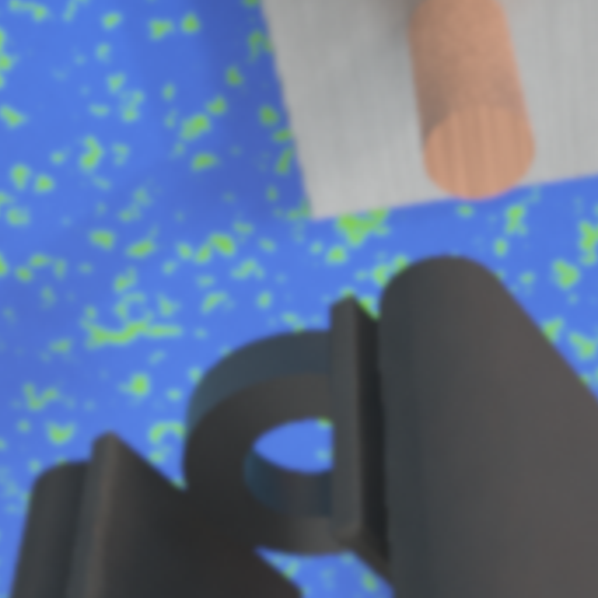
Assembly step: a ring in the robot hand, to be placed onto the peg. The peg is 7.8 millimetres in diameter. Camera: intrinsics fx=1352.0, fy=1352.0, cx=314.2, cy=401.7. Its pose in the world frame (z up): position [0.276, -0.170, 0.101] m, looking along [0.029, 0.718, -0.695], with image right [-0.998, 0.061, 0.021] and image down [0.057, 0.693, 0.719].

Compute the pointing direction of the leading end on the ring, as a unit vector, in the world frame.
[0.00, 0.04, -1.00]

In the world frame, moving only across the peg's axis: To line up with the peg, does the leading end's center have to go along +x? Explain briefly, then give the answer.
Move right ≈ 12.8 mm, along [-1.00, -0.06, 0.00]
Move to the far side ≈ -6.2 mm, along [-0.06, 1.00, 0.00]
x: 12.8 × -1.0 + -6.2 × -0.06 = -12.4 mm
Answer: no

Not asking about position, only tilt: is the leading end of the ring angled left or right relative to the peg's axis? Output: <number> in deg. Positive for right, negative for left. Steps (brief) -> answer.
Leading end at (313, 423)
10 mm back along its center line: (315, 542)
If it were straight, that would be at (316, 547)
The difference has a component of 0.3 px right
At about 16.91 px/mm, that's 0.3 / 16.91 = 0.0 mm
Its back end leans asin(0.0 / 10) = 0° that way
Answer: 0

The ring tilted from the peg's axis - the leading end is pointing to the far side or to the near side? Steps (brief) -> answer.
Leading end at (313, 423)
10 mm back along its center line: (315, 542)
If it were straight, that would be at (316, 547)
The difference has a component of 4.2 px to the near side
At about 10.59 px/mm, that's 4.2 / 10.59 = 0.4 mm
Its back end leans asin(0.4 / 10) = 2° that way, so its leading end points to the far side
Answer: far side

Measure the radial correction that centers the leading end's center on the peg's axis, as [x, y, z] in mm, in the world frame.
[-12.4, -7.0, 0.0]

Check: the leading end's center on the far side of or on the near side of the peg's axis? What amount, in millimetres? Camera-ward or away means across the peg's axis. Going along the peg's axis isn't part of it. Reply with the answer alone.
6.2 mm to the far side

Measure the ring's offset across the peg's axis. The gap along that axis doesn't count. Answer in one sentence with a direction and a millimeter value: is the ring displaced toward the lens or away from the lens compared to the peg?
It is displaced 6.2 mm away from the lens.

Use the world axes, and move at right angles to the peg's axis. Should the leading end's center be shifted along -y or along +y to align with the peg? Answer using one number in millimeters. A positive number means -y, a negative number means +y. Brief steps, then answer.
Move right ≈ 12.8 mm, along [-1.00, -0.06, 0.00]
Move to the far side ≈ -6.2 mm, along [-0.06, 1.00, 0.00]
y: 12.8 × -0.06 + -6.2 × 1.0 = -7.0 mm
Answer: 7.0

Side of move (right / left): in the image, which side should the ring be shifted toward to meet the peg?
Right

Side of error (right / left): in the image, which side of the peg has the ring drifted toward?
Left

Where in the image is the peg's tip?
(479, 154)

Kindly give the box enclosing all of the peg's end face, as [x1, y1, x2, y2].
[423, 106, 535, 198]

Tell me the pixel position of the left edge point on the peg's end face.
(423, 160)

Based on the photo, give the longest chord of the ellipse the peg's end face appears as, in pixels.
113

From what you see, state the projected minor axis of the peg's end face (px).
90

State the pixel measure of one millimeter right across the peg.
14.5

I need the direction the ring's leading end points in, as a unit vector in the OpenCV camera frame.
[-0.02, -0.69, 0.72]

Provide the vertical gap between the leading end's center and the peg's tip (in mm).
18.2

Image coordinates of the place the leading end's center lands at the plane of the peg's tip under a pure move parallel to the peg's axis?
(308, 243)
